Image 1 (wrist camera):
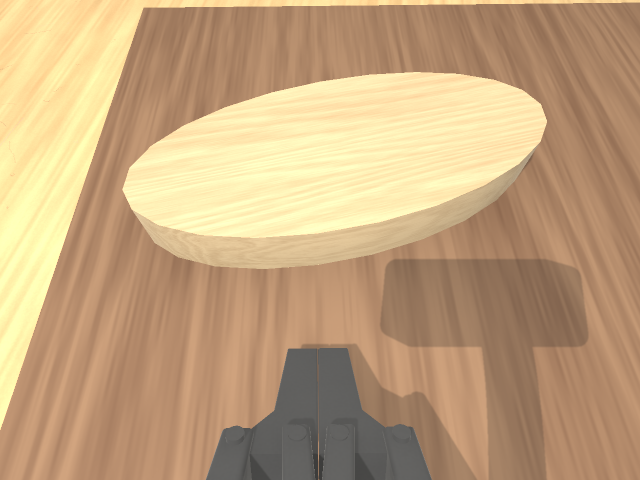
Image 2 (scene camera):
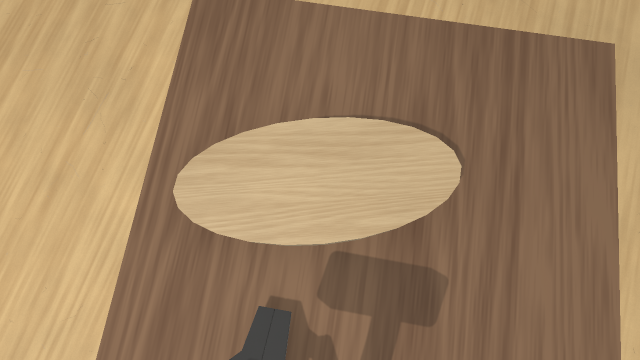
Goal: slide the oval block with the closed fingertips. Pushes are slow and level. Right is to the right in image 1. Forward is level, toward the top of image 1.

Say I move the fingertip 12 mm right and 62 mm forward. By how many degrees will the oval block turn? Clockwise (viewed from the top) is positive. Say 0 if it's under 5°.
0
